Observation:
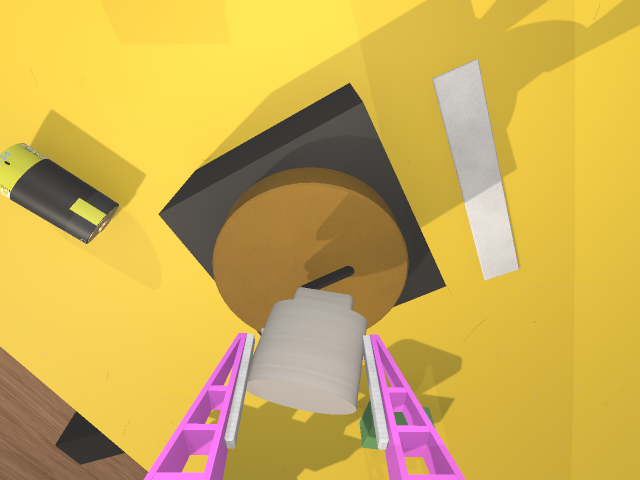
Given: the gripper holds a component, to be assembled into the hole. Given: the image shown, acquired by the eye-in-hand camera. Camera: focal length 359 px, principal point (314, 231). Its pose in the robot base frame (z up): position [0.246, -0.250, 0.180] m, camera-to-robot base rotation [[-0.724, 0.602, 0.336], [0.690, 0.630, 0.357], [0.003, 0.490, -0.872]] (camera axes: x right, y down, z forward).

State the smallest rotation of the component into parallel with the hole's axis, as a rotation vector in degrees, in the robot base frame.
[-4, -13, 0]
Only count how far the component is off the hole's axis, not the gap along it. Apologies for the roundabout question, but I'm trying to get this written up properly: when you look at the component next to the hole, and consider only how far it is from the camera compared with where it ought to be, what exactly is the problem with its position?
It's too far from the camera
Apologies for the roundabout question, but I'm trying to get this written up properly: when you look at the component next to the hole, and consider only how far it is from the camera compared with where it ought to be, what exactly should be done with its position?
Move it closer to the camera
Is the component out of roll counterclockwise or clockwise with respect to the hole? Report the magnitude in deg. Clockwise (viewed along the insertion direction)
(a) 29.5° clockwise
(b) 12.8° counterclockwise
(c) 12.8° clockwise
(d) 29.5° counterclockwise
a
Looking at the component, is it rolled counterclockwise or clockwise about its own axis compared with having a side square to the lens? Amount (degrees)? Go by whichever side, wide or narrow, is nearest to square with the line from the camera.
counterclockwise, 9.3°
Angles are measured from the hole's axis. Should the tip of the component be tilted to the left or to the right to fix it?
The tip should be tilted to the left.
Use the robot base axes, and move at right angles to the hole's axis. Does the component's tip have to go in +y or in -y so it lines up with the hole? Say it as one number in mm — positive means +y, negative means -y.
-0.6
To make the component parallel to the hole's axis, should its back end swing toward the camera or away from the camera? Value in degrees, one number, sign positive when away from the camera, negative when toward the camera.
-5.8
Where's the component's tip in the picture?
(324, 294)
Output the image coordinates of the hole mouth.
(326, 280)
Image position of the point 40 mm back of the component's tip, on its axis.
(298, 392)
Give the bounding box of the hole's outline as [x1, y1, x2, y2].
[297, 264, 356, 296]
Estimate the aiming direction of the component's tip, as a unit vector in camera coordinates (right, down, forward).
[0.21, -0.57, 0.79]
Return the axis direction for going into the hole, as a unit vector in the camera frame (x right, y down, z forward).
[0.00, -0.49, 0.87]
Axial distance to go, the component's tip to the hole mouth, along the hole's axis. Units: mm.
6.3 mm
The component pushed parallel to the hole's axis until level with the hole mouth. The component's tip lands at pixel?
(324, 283)
